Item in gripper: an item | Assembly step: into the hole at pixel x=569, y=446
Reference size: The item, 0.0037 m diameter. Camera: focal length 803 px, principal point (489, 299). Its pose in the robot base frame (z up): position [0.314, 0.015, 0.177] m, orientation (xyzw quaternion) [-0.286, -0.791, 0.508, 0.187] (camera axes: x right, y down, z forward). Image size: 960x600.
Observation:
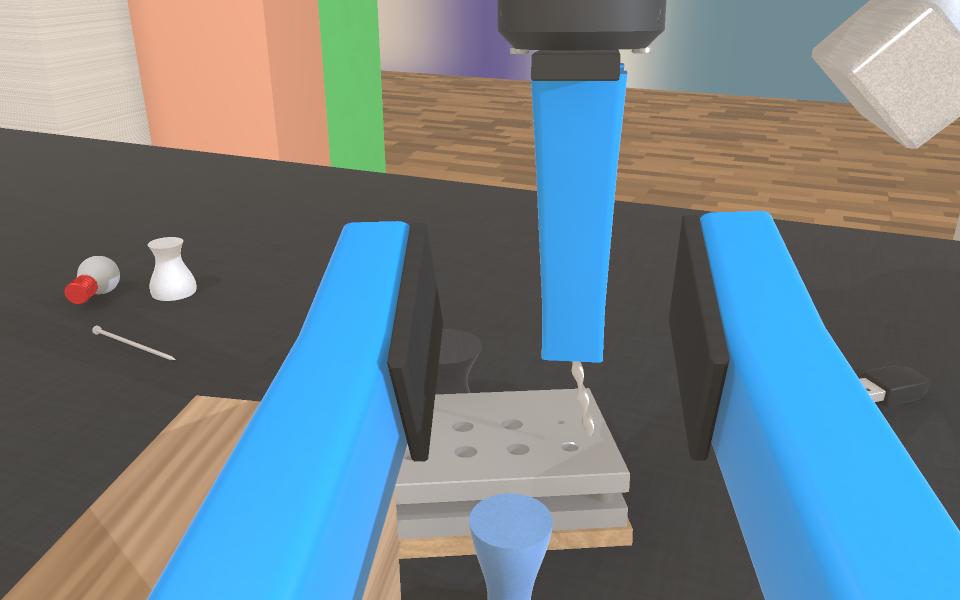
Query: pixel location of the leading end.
(589, 433)
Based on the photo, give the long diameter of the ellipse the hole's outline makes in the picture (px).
16 px
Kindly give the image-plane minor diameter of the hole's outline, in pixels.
8 px
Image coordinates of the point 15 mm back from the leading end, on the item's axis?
(581, 392)
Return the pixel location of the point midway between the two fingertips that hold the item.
(573, 345)
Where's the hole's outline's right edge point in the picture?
(577, 447)
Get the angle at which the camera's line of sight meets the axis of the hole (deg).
60°
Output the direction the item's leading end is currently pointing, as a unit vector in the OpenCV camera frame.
[0.21, 0.93, 0.32]
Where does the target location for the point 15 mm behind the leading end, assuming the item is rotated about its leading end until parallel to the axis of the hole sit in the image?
(591, 391)
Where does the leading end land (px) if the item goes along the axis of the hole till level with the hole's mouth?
(589, 451)
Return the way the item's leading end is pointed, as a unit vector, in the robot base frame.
[-0.10, 0.21, -0.97]
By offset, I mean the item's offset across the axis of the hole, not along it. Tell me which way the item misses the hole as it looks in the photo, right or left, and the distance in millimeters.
Right, 6 millimeters
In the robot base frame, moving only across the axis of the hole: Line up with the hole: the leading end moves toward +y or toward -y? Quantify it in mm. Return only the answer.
-y, 6 mm
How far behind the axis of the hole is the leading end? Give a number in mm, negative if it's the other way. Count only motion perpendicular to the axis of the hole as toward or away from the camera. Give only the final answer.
-2
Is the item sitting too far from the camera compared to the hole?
No
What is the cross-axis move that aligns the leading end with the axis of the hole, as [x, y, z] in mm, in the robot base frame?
[2.8, -6.0, -0.3]
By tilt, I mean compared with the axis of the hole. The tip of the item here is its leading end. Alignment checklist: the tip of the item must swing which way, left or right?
left
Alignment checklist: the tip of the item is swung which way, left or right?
right
